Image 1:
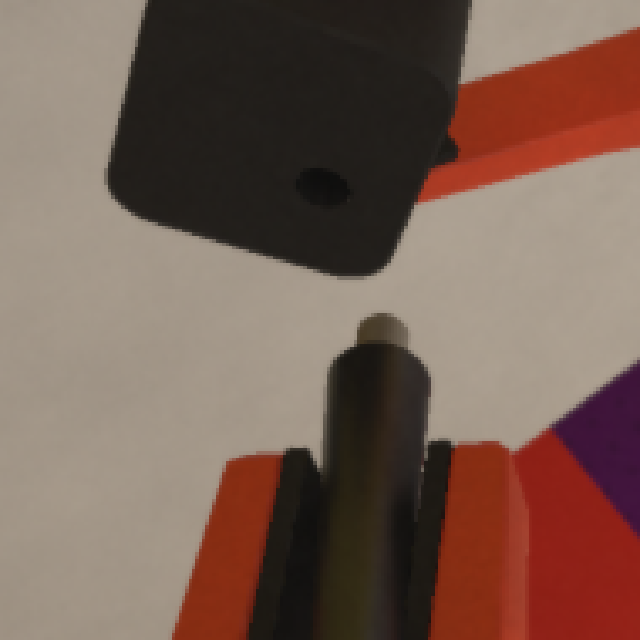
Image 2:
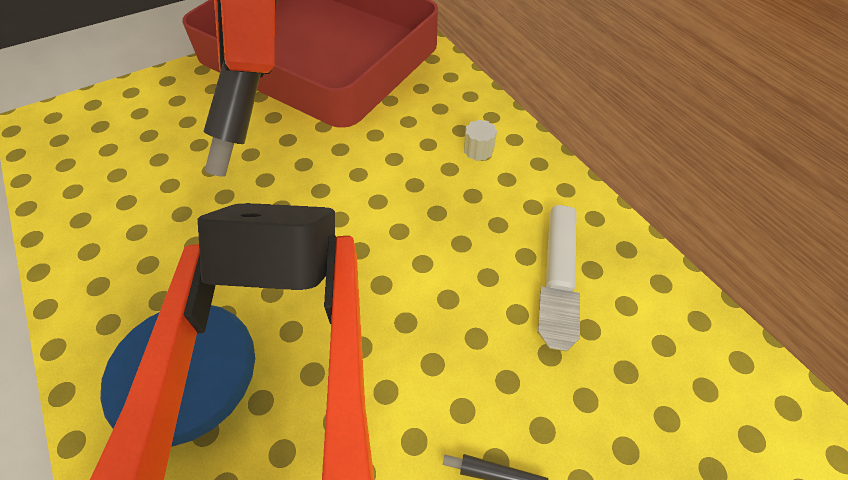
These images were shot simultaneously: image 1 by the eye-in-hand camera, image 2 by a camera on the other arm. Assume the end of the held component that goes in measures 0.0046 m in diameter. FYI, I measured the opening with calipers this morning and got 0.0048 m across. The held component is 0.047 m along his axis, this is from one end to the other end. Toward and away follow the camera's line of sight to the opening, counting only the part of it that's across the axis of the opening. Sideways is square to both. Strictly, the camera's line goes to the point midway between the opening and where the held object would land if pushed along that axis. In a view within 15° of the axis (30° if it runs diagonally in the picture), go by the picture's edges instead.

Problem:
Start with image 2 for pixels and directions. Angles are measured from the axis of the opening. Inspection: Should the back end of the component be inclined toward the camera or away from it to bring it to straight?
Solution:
The back end should be inclined 7° away from the camera.
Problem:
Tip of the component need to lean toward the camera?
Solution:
Yes
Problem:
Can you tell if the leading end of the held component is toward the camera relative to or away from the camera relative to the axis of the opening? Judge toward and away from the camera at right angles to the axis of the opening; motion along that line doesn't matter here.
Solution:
Toward
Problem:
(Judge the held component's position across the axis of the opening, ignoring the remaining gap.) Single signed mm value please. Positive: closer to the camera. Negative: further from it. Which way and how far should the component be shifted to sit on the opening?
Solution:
-6
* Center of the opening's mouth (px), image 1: (322, 189)
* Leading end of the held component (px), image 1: (383, 333)
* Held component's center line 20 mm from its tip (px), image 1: (373, 461)
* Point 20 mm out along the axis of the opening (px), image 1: (288, 352)
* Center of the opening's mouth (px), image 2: (250, 215)
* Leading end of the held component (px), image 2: (215, 173)
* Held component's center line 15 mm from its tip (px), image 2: (231, 109)
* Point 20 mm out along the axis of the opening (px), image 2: (247, 133)
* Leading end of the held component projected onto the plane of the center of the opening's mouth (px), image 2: (217, 220)
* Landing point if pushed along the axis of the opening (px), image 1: (397, 248)
